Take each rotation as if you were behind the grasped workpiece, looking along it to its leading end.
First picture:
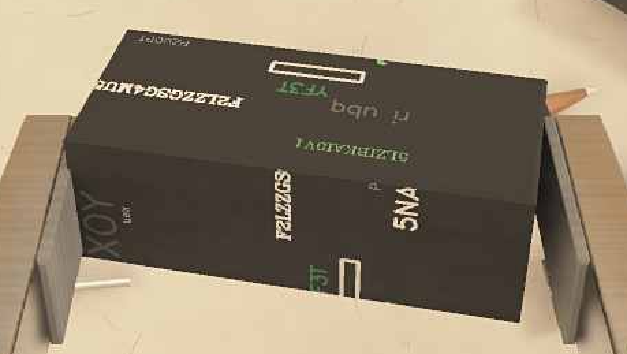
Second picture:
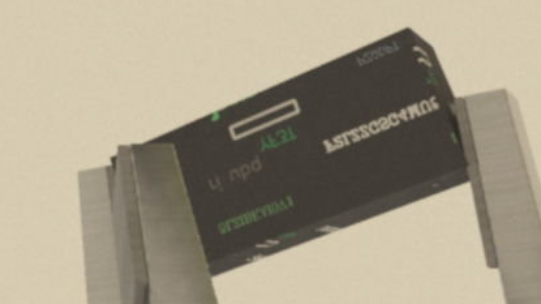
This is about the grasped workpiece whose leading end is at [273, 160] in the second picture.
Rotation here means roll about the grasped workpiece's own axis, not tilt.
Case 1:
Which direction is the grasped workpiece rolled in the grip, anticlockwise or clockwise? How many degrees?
Clockwise, 12°
